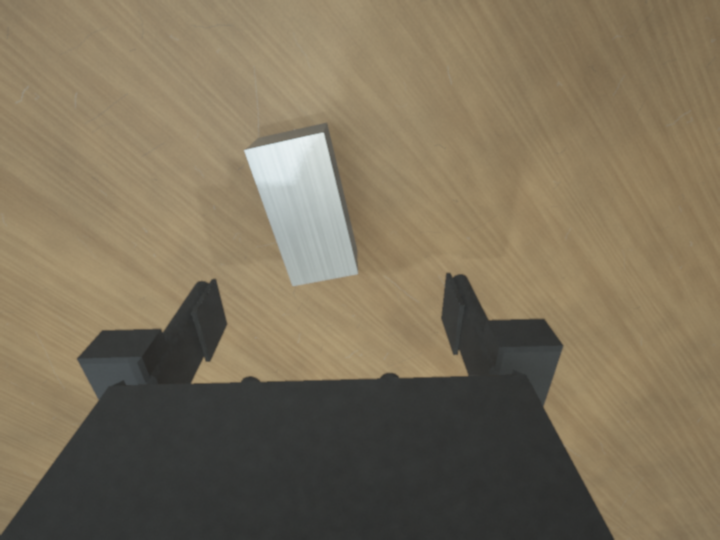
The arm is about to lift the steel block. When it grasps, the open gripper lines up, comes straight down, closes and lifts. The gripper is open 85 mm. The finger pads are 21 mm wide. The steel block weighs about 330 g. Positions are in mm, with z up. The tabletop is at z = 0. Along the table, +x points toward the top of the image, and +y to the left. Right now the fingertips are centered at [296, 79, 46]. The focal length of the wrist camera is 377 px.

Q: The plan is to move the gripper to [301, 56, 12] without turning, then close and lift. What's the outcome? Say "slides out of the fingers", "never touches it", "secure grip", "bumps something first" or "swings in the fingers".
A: bumps something first

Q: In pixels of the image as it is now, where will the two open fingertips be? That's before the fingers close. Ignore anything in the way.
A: [292, 249] and [478, 244]

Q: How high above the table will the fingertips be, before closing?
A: 12 mm

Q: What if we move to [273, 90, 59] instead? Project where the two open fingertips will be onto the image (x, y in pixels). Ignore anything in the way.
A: [194, 370] and [415, 364]
